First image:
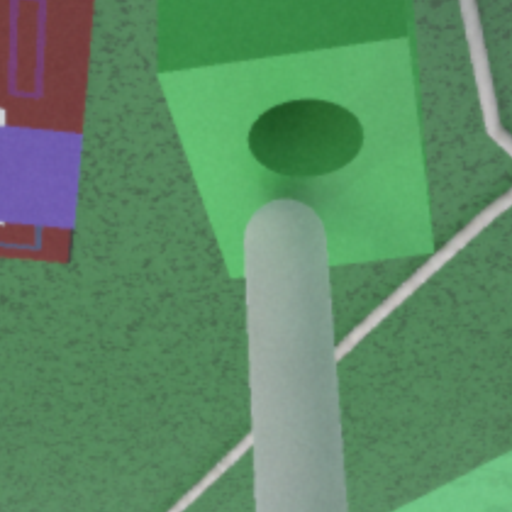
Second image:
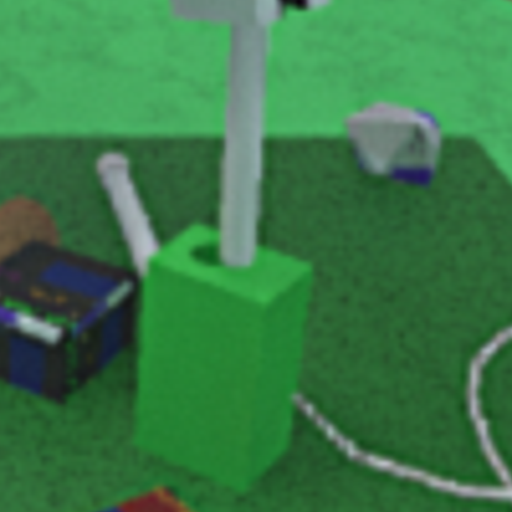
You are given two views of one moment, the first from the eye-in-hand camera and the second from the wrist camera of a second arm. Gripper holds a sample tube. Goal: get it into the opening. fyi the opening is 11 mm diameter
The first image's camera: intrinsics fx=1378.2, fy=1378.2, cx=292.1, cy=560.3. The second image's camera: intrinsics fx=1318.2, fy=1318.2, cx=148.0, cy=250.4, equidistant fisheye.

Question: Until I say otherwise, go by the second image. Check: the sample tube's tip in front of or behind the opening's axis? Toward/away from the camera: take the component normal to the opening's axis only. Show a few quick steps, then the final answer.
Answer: The second image: tip at (236, 266), opening at (213, 254)
The first image: tip at (283, 209), opening at (305, 139)
Let g be the gap along the axis, d the offset away from the second image's camera, and s the offset to the right in the second image
s ≈ 5.3 mm
In the second image it looks -2.1 mm out along the axis: 0.87 g + 0.49 d = -2.1
In the first image it looks -2.5 mm across the axis (right is positive): 0.81 d + 0.59 s = -2.5
Solving: g = 1.5 mm, d = -6.9 mm
Answer: In front
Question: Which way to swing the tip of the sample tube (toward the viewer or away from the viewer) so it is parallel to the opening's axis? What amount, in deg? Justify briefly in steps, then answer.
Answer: If it were straight, the sample tube would be seen about 61° from end-on
It's seen about 64° from end-on
Its rear end leans 64 - 61 = 3° away from the viewer, so its tip points toward the viewer
Answer: 3° away
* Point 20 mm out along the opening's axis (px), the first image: (313, 320)
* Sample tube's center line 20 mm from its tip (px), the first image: (293, 377)
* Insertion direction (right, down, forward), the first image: [-0.03, -0.92, 0.39]
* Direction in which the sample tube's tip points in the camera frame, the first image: [-0.05, -0.89, 0.45]
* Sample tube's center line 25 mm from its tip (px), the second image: (242, 163)
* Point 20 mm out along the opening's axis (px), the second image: (220, 176)
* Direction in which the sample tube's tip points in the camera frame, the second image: [-0.03, 0.90, 0.44]
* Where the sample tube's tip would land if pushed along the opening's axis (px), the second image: (235, 272)
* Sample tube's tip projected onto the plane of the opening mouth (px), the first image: (282, 197)
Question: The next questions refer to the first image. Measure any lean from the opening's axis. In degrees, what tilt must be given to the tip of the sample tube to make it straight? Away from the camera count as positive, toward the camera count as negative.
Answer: -3°
